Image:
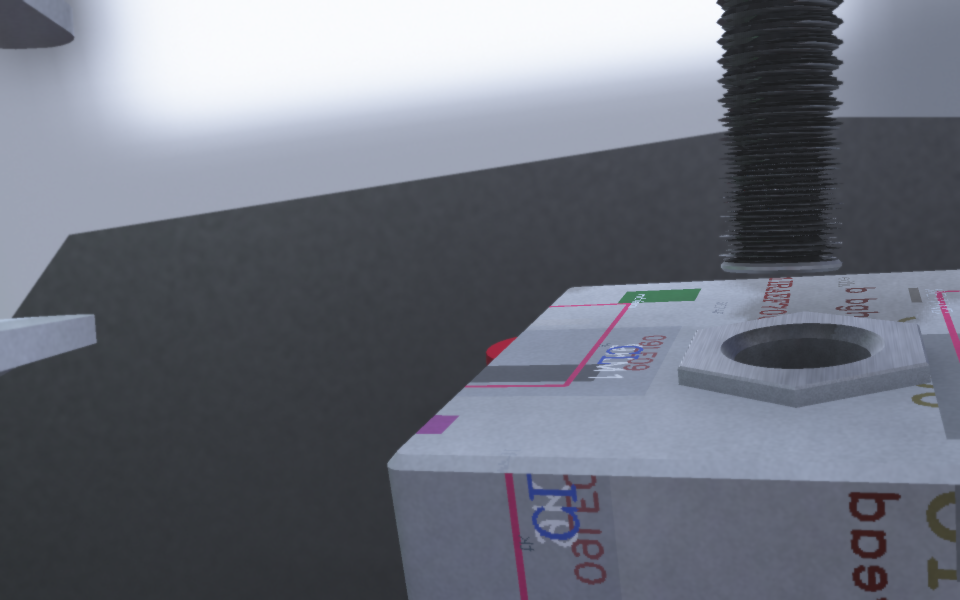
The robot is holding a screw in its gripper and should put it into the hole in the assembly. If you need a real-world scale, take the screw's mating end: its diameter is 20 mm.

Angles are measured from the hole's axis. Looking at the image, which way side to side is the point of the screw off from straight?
Left
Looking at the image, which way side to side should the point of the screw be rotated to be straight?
Right
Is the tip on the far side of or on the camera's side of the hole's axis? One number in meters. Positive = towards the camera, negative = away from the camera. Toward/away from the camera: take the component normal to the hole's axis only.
-0.013
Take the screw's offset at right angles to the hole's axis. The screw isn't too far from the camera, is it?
Yes, it is.
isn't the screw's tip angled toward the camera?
yes
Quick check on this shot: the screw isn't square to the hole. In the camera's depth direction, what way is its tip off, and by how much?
Toward the camera, 9°
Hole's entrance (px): (800, 344)
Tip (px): (780, 269)
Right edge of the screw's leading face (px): (838, 269)
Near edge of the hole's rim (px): (802, 364)
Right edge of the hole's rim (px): (870, 341)
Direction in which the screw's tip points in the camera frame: [0.03, 1.00, 0.08]
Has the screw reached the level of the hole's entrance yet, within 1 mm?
No
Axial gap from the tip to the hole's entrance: 0.009 m
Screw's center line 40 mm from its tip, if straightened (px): (765, 21)
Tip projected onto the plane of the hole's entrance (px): (783, 322)
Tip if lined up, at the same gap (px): (797, 287)
